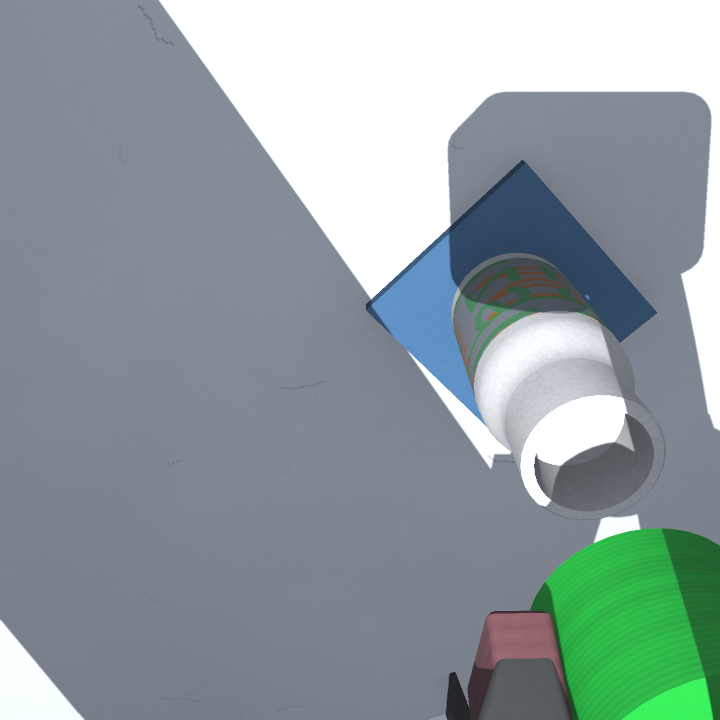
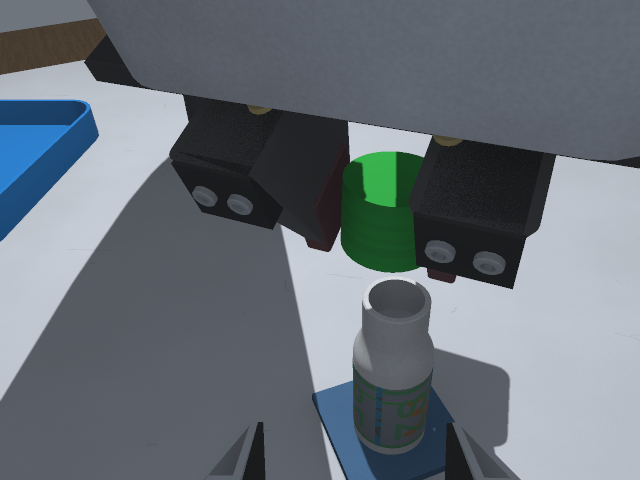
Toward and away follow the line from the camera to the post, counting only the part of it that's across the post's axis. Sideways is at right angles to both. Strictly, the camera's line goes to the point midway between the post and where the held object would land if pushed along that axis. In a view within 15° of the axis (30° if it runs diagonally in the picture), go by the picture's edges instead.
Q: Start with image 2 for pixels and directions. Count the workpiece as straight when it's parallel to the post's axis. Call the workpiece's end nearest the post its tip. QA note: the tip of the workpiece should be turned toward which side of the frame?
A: Right

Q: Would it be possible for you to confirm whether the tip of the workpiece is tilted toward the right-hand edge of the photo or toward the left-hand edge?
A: It is tilted toward the left-hand edge.

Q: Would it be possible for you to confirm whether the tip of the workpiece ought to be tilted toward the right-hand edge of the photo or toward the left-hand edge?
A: It ought to be tilted toward the right-hand edge.

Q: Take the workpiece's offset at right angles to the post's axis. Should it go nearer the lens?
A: No

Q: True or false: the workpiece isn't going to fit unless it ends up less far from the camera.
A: False

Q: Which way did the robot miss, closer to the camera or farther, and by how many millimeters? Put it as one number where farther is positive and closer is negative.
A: -4.9 mm

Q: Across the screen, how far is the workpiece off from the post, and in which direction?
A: 3.1 mm to the left

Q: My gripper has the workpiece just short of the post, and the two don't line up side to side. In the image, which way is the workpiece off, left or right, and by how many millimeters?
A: Left, 3.1 mm

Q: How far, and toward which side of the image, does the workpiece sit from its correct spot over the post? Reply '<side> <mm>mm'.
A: left 3.1mm
